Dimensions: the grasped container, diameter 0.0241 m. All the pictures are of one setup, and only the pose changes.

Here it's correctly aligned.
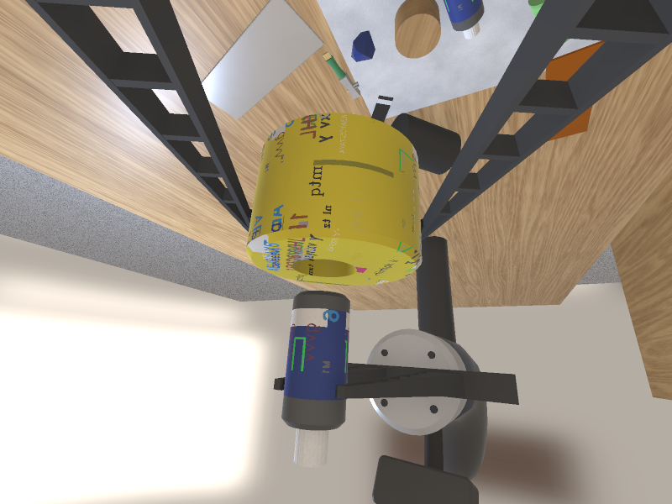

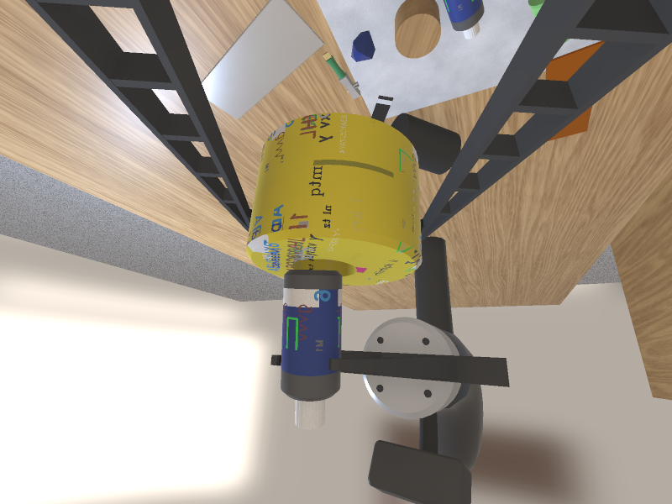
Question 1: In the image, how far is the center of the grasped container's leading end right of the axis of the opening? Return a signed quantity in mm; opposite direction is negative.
-5
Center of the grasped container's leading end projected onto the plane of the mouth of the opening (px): (314, 264)
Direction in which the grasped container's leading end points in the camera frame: [0.02, -1.00, 0.08]

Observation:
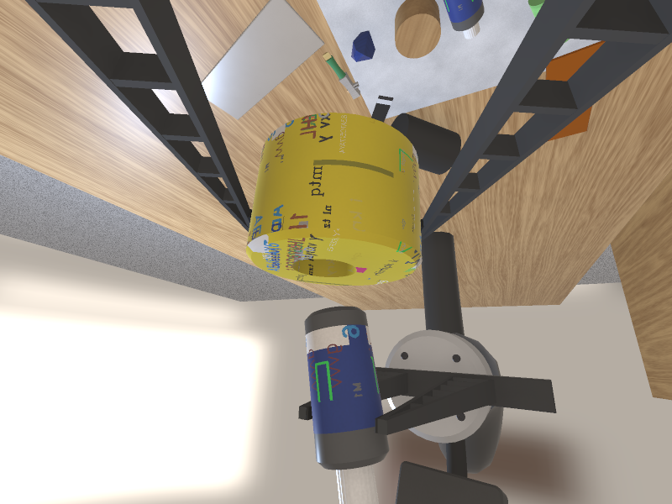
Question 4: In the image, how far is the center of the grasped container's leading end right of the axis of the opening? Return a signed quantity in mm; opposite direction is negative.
5
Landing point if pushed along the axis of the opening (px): (337, 264)
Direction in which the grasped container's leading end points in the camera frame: [-0.13, -0.90, 0.42]

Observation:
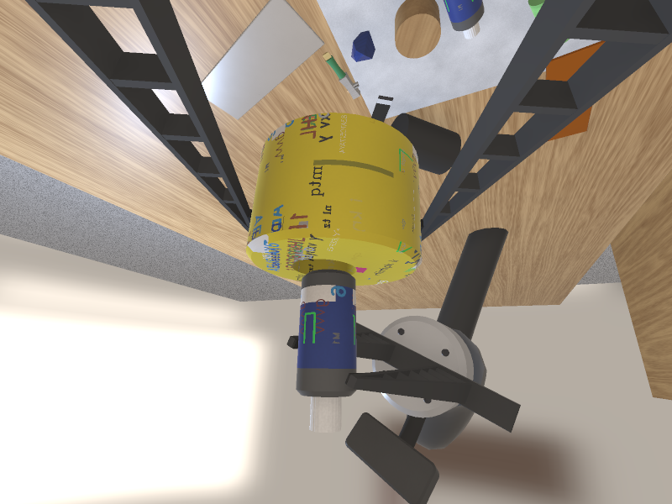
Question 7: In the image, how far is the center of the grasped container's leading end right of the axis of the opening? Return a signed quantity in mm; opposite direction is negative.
2
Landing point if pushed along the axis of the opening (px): (329, 271)
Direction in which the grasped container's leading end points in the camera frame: [0.01, -0.93, 0.36]

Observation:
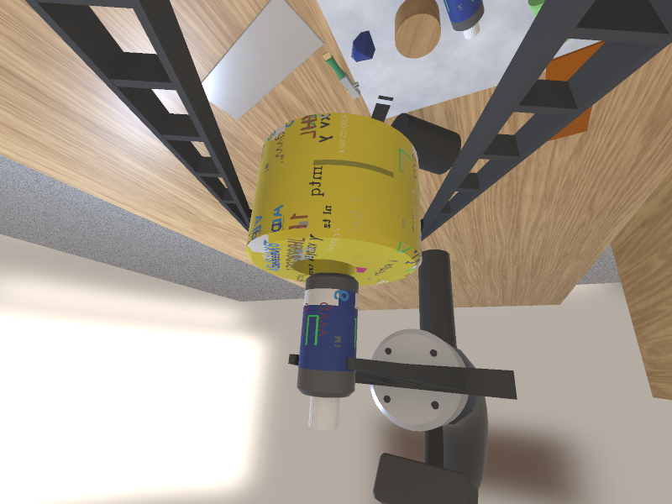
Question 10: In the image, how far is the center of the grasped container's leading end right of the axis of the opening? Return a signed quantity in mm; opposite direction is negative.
4
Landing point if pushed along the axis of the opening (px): (332, 273)
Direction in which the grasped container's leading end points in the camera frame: [0.06, -0.96, 0.29]

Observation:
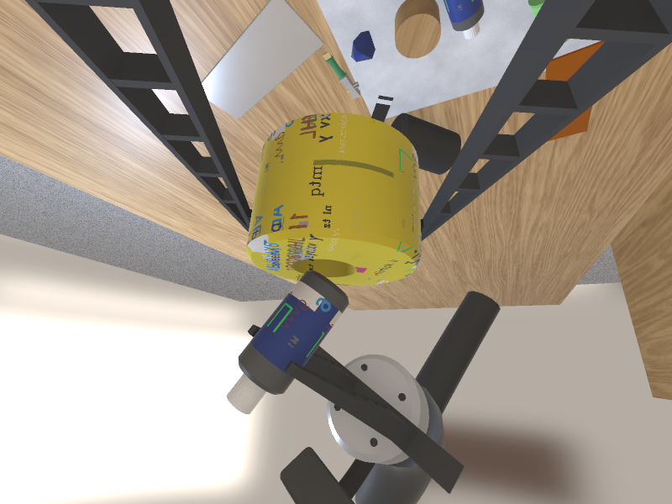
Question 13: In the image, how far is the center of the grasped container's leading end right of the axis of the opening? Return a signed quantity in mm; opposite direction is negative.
3
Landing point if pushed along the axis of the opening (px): (330, 272)
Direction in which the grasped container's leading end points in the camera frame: [0.60, -0.77, 0.23]

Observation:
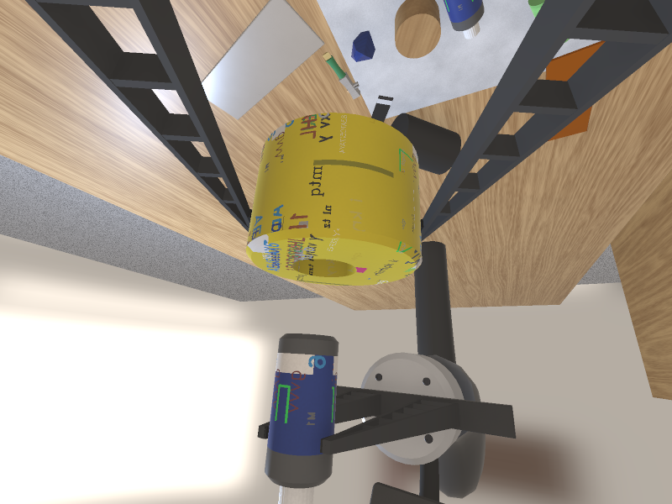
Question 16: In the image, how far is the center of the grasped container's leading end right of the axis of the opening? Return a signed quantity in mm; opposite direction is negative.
-4
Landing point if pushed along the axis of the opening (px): (315, 268)
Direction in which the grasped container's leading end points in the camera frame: [0.06, -0.94, 0.33]

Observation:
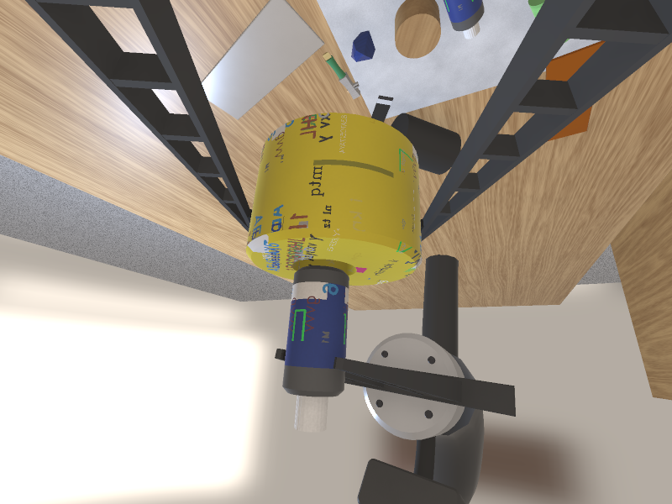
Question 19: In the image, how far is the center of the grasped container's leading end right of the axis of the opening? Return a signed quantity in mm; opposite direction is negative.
-1
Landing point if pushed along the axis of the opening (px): (322, 269)
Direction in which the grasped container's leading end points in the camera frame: [0.06, -0.94, 0.32]
